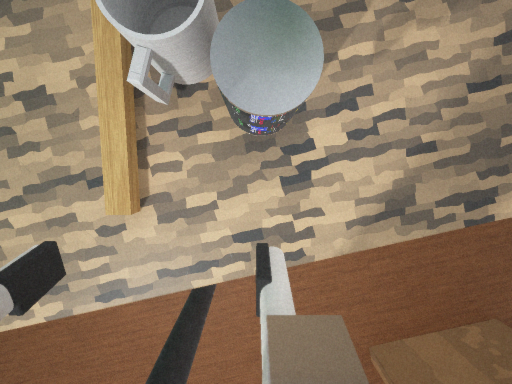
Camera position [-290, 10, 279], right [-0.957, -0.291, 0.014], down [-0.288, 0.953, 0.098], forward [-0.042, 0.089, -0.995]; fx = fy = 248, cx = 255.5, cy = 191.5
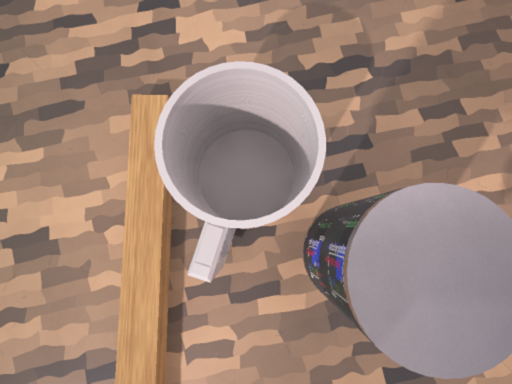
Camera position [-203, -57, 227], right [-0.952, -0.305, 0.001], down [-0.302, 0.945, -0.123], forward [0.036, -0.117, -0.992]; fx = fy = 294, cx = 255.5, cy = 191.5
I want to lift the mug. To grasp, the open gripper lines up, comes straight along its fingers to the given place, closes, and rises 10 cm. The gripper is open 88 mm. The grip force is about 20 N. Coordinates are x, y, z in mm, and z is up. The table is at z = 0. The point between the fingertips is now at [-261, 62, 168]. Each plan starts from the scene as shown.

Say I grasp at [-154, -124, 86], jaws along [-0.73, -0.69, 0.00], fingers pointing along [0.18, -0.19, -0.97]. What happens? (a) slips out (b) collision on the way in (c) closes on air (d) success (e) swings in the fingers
a

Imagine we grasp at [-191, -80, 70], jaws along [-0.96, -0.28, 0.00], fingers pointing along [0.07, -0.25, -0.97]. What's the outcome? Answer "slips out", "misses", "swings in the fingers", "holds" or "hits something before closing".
hits something before closing

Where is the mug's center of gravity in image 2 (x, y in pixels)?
[241, 174]

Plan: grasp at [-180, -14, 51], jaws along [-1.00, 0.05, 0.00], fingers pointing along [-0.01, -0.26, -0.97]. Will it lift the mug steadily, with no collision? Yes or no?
No

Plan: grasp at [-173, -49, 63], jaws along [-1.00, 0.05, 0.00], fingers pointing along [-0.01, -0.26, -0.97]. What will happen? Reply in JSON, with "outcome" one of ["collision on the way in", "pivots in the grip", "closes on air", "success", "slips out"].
{"outcome": "success"}

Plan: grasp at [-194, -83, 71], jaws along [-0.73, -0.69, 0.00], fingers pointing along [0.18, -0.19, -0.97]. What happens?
It's held firmly, and lifts cleanly.

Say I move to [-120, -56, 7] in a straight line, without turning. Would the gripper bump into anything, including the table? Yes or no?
Yes

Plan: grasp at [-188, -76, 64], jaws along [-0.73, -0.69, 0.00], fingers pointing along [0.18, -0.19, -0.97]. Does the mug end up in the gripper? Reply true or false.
false

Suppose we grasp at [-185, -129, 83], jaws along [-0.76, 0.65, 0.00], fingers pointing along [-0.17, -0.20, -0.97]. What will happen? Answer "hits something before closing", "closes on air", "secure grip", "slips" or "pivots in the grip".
hits something before closing

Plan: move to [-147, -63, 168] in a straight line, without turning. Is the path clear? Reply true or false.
true
